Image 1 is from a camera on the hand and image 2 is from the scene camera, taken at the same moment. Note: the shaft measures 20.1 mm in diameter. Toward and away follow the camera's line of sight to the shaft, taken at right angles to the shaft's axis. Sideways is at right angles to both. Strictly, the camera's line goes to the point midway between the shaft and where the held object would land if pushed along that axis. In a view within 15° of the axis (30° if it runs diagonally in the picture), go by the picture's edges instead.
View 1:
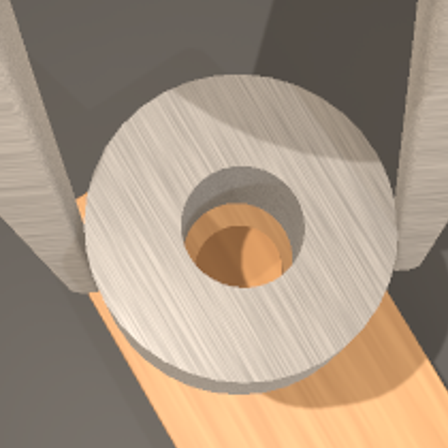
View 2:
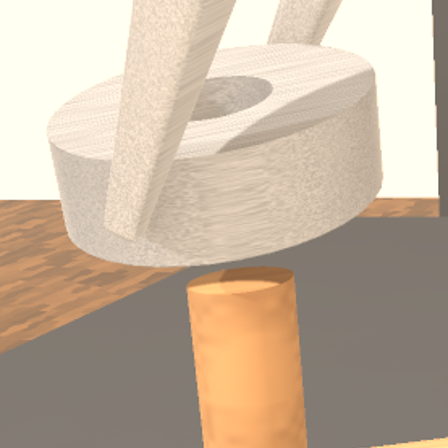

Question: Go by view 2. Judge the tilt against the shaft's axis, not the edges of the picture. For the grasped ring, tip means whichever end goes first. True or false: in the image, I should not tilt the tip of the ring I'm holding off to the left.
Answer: False
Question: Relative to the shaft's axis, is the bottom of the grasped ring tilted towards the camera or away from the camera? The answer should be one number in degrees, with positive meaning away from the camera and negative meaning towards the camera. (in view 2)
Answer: 11
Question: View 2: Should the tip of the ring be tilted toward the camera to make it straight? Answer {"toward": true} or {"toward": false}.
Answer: {"toward": true}
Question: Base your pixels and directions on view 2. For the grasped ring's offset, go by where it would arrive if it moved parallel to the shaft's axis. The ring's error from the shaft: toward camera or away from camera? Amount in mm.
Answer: Toward camera, 1.3 mm.
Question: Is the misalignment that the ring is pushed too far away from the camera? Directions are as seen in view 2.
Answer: No
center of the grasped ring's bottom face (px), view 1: (237, 257)
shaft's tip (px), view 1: (237, 269)
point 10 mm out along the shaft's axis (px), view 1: (231, 258)
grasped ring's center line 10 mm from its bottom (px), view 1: (240, 241)
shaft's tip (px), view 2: (240, 279)
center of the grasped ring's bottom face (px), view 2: (222, 199)
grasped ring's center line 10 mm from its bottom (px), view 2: (214, 146)
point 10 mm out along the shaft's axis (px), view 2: (235, 226)
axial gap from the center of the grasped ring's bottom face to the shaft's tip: 15.4 mm
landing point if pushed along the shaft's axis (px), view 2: (230, 282)
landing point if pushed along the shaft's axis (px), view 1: (246, 274)
